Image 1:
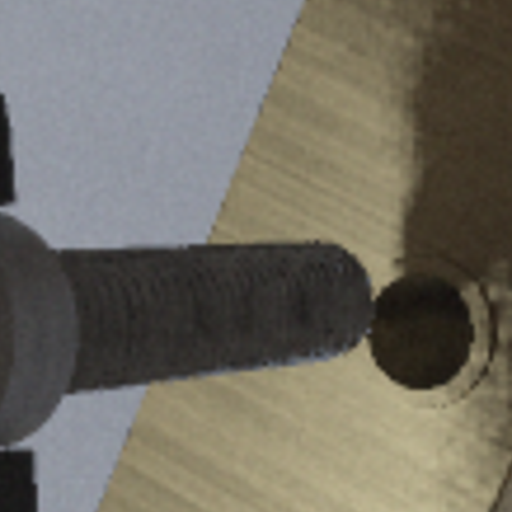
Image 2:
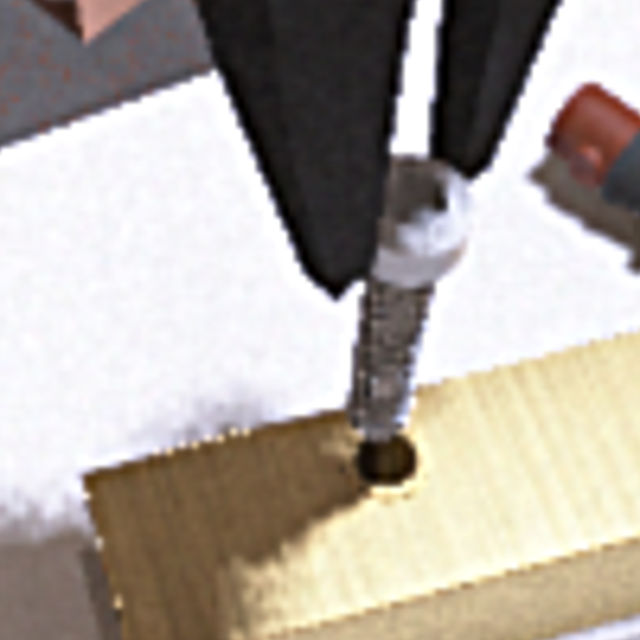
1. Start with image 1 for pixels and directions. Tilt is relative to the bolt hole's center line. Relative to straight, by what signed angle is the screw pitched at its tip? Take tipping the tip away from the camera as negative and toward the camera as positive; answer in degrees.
+3°
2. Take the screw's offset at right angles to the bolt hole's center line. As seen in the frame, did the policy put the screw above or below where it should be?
Above
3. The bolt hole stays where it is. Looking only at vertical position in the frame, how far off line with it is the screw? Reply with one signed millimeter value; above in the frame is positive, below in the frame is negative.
+3.3 mm
